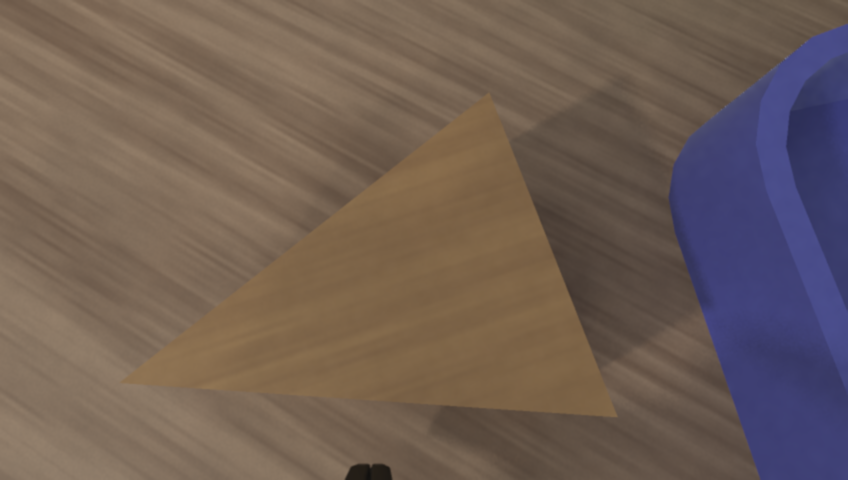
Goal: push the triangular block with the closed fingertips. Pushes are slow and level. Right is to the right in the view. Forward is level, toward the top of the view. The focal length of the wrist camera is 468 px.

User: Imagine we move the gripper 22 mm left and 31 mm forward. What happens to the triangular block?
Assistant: It slides, and turns clockwise by about 20° (seen from above).

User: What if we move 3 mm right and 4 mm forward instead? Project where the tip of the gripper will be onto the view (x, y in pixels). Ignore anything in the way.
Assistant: (384, 454)
